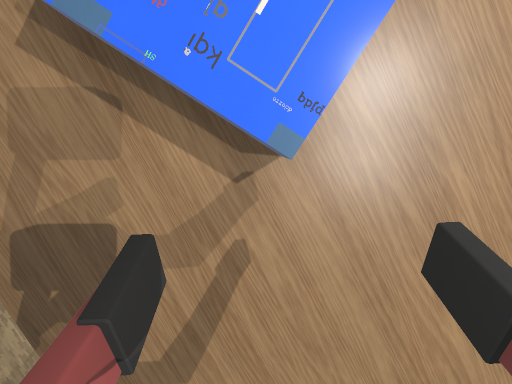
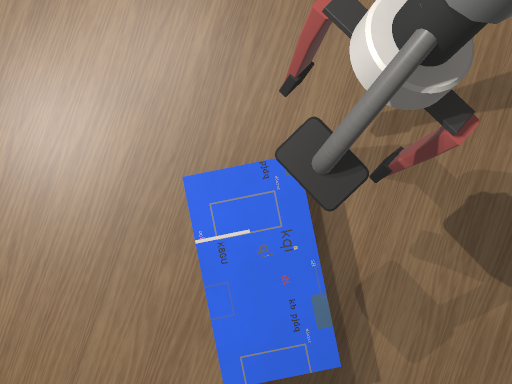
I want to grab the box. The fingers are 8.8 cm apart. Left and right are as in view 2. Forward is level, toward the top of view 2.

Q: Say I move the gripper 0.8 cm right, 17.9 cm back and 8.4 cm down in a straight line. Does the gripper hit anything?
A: Yes.
